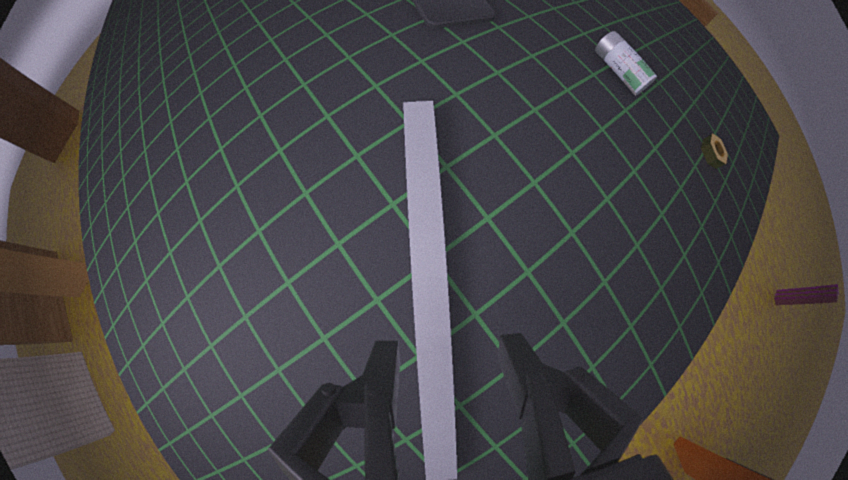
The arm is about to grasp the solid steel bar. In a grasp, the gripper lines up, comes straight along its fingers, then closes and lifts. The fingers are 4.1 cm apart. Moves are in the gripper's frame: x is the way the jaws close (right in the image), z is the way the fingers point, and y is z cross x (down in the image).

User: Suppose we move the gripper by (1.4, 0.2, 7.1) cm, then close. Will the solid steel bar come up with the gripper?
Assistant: No

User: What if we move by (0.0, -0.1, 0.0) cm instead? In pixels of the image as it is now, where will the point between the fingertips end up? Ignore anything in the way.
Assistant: (449, 349)

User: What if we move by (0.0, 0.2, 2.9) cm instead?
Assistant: (444, 319)

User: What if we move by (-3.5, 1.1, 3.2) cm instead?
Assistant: (376, 331)

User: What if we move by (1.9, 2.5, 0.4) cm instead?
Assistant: (488, 382)

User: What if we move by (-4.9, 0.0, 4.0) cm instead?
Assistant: (351, 306)

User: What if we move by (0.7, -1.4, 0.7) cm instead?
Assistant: (466, 312)

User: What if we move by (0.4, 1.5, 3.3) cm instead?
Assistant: (451, 334)
